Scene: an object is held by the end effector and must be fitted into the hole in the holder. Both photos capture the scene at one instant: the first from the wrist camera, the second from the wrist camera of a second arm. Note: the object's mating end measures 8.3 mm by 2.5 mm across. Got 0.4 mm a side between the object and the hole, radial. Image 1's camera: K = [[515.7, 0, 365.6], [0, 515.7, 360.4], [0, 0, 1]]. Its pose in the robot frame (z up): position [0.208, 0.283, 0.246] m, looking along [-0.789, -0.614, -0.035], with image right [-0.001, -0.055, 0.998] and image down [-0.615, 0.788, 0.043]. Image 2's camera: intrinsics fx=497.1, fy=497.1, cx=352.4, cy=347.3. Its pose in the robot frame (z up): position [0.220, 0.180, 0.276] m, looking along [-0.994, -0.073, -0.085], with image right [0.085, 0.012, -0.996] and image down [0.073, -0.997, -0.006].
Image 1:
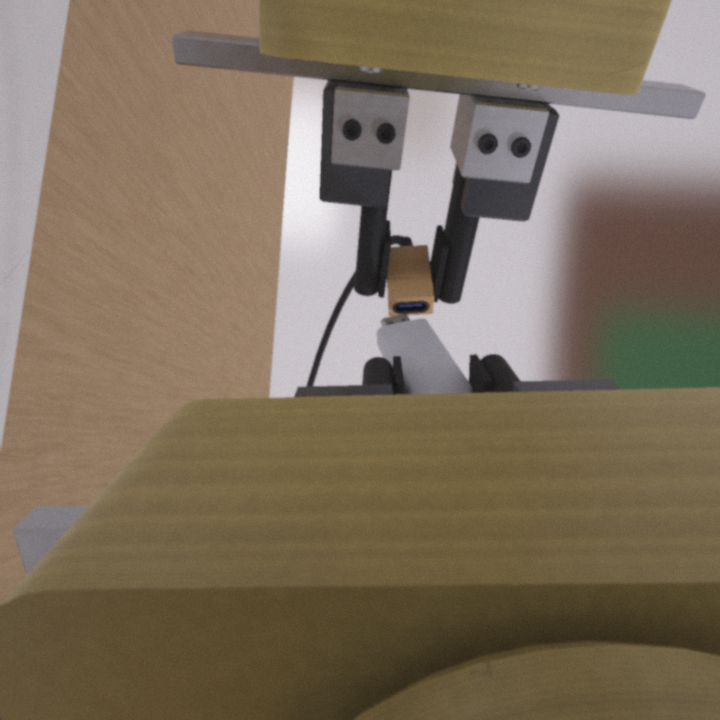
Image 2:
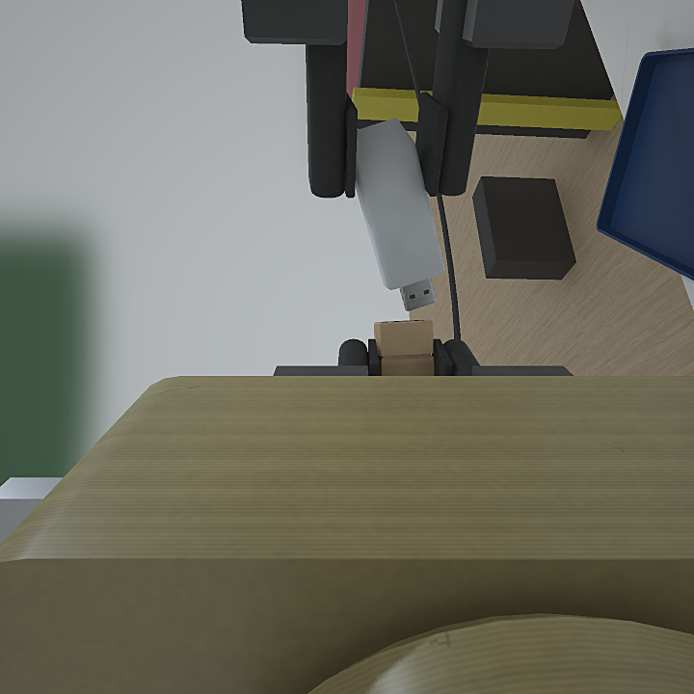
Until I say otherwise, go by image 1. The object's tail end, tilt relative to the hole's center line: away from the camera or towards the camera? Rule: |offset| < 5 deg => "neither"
towards
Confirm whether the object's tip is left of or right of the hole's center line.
left
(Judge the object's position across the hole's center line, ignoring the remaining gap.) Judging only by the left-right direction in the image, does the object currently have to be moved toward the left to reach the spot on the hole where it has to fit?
No
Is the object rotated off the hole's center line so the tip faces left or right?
left
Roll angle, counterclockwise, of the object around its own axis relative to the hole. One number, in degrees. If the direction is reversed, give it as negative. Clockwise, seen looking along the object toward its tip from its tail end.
-3
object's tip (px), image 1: (393, 318)
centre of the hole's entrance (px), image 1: (410, 307)
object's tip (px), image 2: (421, 305)
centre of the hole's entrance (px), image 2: (402, 321)
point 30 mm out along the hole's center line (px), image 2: (398, 196)
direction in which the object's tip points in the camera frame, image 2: [0.29, 0.90, 0.33]
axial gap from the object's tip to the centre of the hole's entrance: 4 mm
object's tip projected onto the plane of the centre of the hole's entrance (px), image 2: (421, 320)
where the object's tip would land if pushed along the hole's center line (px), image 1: (393, 310)
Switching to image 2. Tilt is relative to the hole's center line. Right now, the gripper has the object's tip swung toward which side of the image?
Right
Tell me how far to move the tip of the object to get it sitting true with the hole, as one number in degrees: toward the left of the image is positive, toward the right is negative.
13°
